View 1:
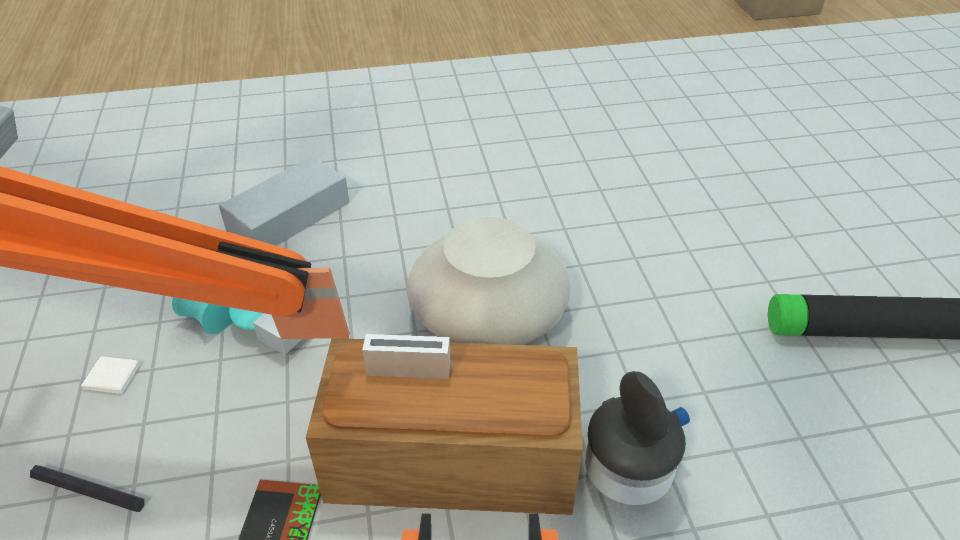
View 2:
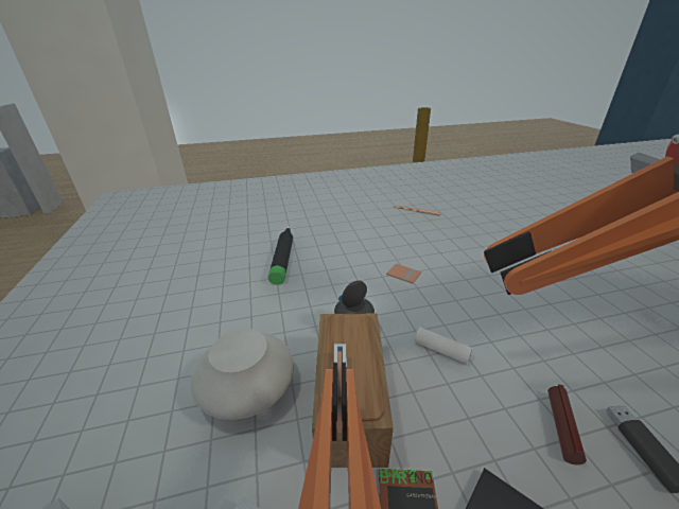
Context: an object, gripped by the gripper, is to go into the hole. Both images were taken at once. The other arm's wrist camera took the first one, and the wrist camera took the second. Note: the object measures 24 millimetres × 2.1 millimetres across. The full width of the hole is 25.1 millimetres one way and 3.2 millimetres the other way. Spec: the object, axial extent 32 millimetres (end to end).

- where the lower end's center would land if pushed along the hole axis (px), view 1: x=316, y=339
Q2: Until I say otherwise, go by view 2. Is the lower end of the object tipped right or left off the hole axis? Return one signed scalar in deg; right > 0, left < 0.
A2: -1
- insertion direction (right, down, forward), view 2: [0.02, 0.85, 0.53]
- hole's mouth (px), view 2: x=340, y=362
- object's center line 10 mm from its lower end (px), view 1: x=308, y=317
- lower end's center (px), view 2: x=339, y=409
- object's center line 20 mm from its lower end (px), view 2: x=339, y=387
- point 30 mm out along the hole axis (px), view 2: x=339, y=325
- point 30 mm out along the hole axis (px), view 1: x=399, y=280
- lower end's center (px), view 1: x=315, y=336
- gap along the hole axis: 1.4 mm
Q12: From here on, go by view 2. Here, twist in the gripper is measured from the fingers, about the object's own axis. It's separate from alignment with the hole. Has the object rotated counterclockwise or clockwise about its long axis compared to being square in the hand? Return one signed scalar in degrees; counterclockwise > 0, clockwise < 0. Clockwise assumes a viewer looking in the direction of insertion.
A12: 0
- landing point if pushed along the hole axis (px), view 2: x=339, y=410
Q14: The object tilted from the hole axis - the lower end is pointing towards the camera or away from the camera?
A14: away
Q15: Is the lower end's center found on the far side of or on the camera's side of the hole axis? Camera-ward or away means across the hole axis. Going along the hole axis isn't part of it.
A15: camera's side
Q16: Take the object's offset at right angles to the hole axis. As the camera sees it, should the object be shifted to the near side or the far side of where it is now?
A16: the far side
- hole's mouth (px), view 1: x=406, y=343
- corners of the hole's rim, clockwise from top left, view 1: x=370, y=338, x=442, y=341, x=441, y=348, x=369, y=345
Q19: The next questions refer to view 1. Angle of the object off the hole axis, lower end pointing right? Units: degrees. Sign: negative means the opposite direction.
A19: 5
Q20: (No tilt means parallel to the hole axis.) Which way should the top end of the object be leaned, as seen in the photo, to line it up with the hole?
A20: Right
